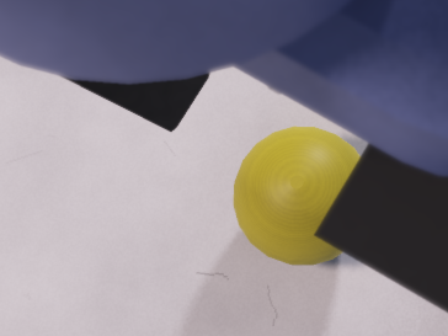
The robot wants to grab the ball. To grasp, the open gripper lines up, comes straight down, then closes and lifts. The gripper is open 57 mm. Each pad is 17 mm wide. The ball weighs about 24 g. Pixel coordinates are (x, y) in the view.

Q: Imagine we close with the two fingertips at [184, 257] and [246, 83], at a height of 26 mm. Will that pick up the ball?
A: No
